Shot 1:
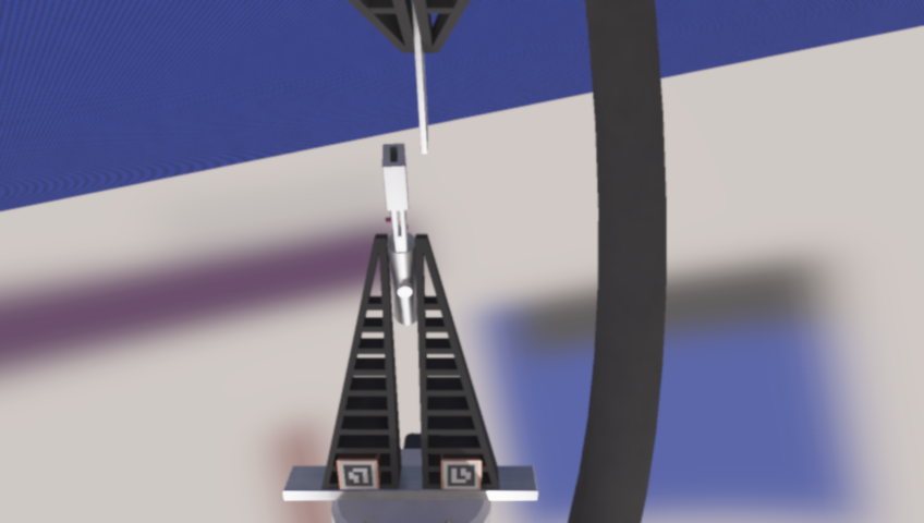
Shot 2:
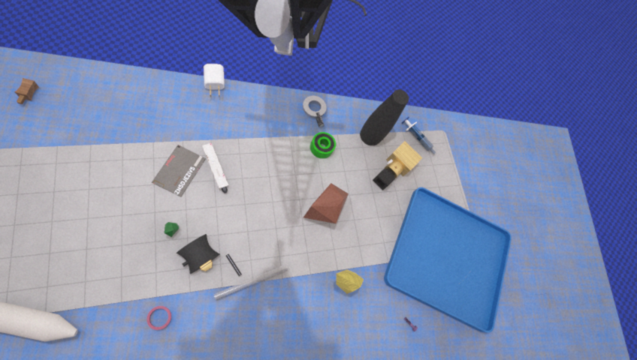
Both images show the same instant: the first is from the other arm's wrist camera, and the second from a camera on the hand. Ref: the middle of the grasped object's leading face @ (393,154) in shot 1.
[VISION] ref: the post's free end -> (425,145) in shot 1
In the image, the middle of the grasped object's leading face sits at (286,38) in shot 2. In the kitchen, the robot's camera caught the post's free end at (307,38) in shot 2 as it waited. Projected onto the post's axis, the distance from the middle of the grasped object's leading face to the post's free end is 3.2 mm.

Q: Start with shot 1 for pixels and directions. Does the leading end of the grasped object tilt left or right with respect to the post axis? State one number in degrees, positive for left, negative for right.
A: -1

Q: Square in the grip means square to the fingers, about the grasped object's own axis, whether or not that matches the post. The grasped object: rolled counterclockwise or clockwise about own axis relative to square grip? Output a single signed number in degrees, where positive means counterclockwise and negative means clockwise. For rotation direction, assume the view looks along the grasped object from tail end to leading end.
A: -6

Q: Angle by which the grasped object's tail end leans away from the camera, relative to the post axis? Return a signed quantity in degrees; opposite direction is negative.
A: -7

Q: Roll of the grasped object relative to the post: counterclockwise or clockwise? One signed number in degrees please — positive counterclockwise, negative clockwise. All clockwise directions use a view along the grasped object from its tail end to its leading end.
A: -6

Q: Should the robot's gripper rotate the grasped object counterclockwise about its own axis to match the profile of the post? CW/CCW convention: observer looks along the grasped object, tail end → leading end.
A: yes

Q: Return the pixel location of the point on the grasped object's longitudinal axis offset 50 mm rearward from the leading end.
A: (403,272)

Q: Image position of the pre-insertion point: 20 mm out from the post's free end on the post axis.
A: (427,194)

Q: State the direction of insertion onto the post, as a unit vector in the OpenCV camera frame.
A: [0.00, -0.70, -0.72]

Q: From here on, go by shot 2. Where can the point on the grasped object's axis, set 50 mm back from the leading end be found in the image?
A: (278,24)

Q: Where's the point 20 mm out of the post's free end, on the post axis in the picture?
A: (306,40)

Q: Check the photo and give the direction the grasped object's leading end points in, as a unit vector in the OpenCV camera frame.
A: [-0.02, -0.27, 0.96]

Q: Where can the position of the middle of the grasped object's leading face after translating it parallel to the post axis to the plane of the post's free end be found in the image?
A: (286,38)

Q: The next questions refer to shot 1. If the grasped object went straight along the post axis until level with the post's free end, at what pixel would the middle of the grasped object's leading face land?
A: (392,145)

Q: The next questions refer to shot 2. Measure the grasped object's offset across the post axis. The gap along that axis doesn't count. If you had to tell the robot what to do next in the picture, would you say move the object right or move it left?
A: I'd say move it right.

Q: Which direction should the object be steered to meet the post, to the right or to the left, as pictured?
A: It should be steered to the right.
